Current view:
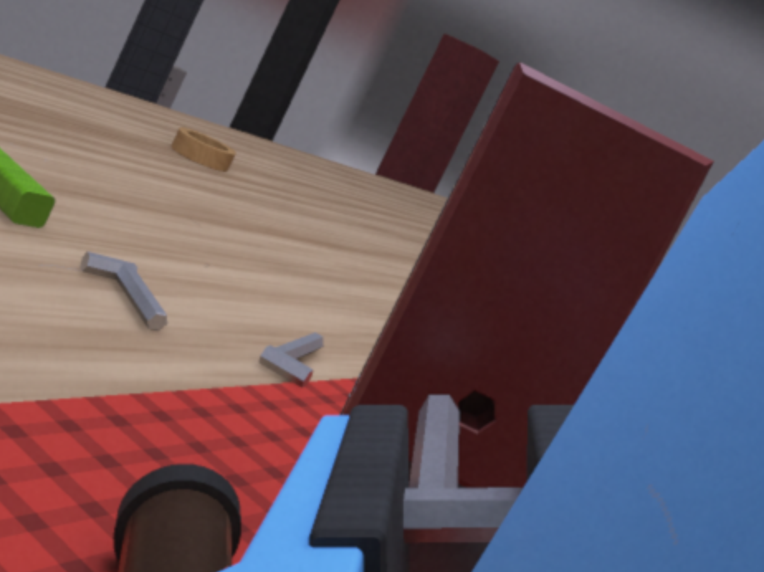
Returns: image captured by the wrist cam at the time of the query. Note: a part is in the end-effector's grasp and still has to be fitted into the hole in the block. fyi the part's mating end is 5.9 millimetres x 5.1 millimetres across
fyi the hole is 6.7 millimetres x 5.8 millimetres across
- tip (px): [439, 410]
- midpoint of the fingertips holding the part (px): [467, 491]
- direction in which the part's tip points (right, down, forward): [-0.01, -0.15, 0.99]
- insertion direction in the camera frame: [-0.02, -0.11, 0.99]
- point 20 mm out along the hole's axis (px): [478, 459]
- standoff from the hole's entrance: 11 mm
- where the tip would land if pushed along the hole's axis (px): [440, 387]

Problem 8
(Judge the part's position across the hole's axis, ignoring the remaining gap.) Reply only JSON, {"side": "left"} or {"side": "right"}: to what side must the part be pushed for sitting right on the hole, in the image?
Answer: {"side": "right"}

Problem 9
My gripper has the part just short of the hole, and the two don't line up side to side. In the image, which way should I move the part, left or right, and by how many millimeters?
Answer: Right, 6 mm

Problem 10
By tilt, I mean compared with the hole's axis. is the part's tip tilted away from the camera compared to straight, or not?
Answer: no

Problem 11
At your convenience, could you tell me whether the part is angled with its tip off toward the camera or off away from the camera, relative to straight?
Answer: Toward

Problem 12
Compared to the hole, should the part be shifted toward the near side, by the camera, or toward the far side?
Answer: Toward the far side, 4 mm.

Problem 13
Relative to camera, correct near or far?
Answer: Far
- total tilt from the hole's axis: 2 degrees
